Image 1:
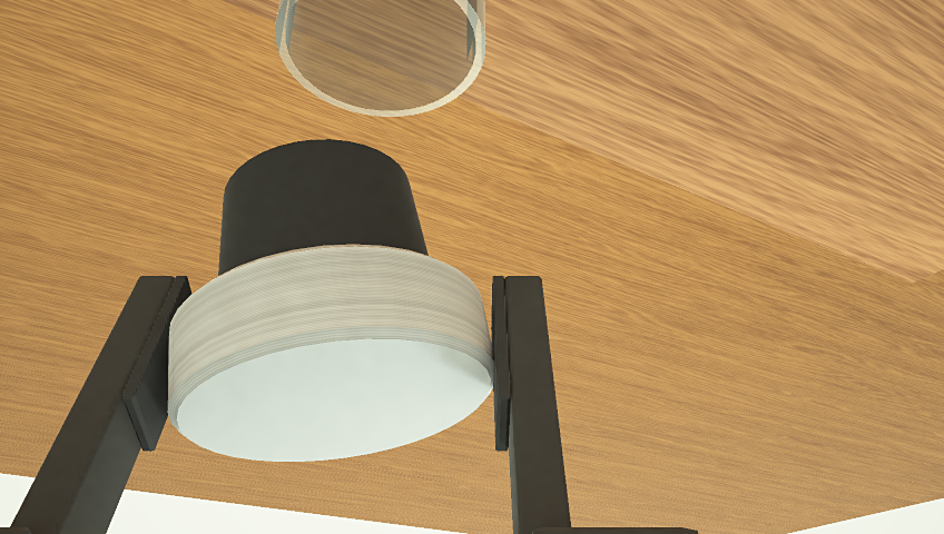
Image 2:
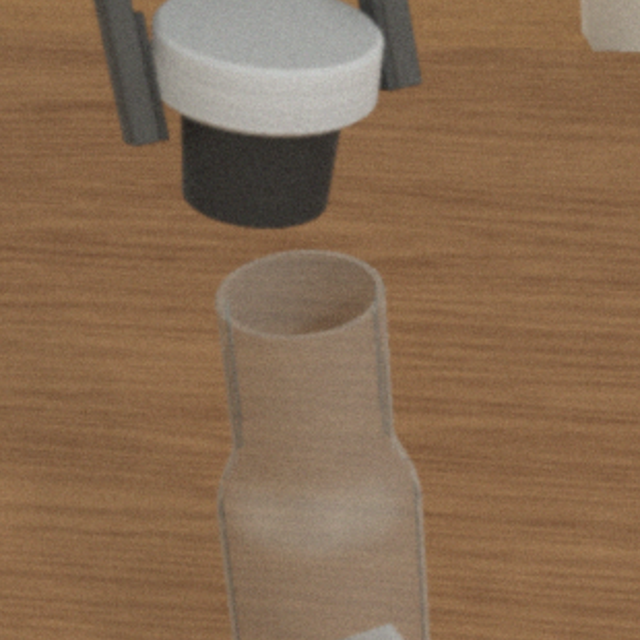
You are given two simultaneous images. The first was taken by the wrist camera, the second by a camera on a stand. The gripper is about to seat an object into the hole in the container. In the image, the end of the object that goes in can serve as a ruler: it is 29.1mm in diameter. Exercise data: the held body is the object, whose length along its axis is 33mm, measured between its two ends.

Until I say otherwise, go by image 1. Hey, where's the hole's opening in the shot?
(381, 47)
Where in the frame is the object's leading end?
(319, 199)
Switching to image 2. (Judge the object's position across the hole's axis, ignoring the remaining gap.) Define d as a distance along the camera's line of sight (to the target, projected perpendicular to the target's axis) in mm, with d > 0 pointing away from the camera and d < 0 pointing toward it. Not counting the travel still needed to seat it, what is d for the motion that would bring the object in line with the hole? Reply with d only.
7
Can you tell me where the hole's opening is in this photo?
(299, 293)
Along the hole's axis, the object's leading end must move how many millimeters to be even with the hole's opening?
26 mm
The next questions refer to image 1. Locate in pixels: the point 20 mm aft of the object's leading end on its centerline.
(331, 319)
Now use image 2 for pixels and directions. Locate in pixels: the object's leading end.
(255, 195)
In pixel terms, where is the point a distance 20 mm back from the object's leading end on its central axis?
(263, 93)
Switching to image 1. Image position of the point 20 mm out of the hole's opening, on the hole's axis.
(374, 147)
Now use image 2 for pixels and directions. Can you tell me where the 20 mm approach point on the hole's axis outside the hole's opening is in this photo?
(291, 201)
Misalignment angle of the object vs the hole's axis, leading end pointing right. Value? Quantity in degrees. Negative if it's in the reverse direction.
-10
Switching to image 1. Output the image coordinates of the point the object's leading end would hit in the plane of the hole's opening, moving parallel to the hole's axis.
(333, 70)
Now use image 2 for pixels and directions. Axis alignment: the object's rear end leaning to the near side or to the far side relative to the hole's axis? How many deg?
3° to the far side
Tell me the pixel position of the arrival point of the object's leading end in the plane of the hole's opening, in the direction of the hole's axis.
(267, 315)
